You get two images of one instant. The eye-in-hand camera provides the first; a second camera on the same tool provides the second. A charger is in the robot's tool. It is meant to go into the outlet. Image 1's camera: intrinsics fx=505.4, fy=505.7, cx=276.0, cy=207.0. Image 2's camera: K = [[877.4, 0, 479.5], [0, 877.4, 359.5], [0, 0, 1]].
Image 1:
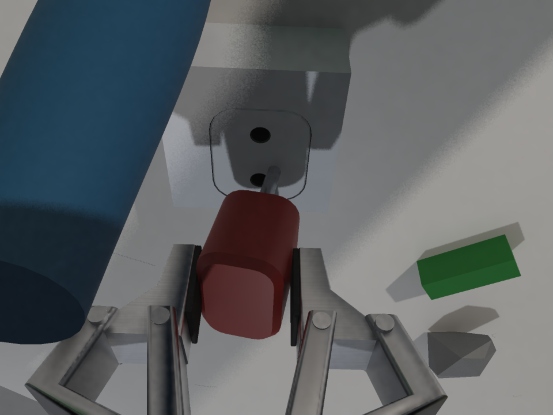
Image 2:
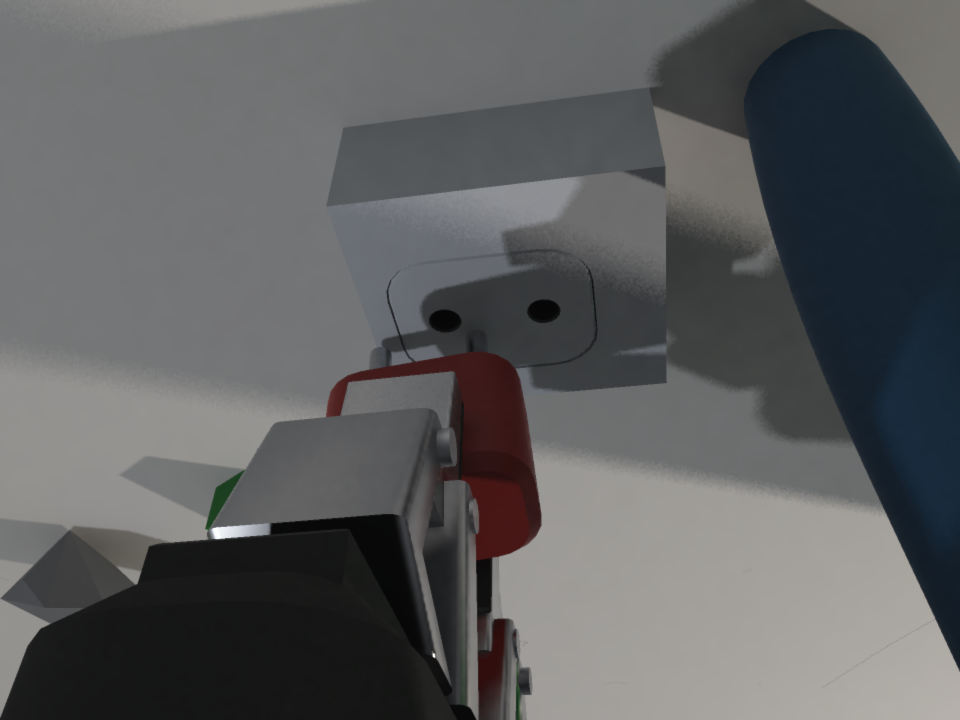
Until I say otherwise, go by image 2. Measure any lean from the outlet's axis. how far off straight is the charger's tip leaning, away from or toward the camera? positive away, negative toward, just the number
+12°
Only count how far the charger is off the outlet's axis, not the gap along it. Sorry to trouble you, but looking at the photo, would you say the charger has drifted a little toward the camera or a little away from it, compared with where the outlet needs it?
away
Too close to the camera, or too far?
Too far.
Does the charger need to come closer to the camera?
Yes.
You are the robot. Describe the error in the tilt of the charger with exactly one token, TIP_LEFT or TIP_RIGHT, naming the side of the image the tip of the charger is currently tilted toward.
TIP_LEFT
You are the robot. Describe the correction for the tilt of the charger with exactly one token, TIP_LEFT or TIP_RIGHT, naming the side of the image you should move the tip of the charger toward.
TIP_RIGHT
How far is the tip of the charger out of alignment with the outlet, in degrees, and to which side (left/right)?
3 degrees, left
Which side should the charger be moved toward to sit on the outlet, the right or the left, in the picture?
right
